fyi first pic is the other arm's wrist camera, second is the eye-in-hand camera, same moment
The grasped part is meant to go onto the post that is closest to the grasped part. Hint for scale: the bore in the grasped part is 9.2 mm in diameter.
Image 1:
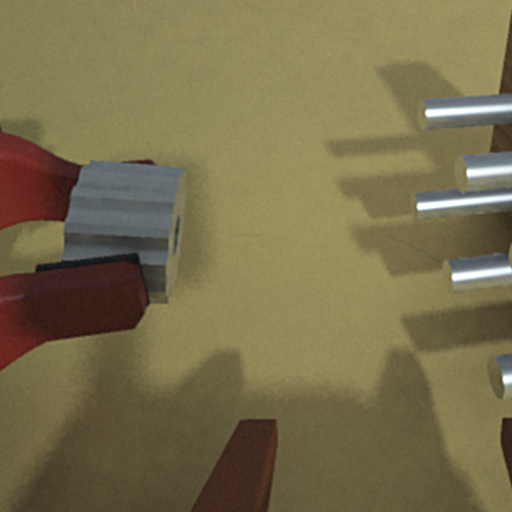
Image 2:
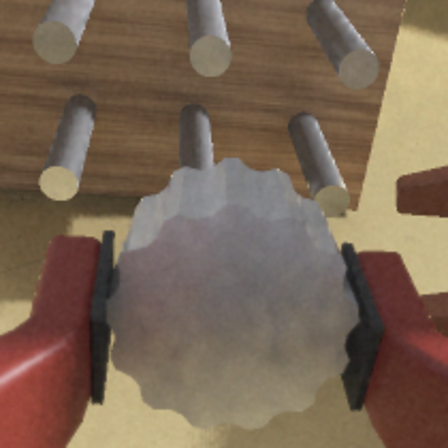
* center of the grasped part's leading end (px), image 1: x=176, y=234
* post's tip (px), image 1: x=460, y=174
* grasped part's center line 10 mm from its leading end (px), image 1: x=129, y=231
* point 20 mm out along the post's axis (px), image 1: x=380, y=181
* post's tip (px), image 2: x=210, y=56
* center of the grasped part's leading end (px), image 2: x=228, y=261
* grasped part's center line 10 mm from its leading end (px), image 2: x=229, y=291
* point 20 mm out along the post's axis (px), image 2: x=215, y=88
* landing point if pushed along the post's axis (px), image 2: x=209, y=97
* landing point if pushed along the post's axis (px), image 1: x=457, y=206
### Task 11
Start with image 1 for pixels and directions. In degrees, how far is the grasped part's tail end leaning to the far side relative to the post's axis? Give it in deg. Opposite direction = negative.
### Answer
-2.5
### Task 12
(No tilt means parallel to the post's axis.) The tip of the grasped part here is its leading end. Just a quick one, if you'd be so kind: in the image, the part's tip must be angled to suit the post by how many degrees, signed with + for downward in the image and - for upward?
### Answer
-9.8°
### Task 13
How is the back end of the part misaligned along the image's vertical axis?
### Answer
Tilted up
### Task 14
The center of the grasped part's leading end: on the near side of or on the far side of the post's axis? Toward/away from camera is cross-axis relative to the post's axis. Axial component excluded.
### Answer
far side
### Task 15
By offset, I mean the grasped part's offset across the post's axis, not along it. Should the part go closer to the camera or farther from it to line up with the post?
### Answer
Closer
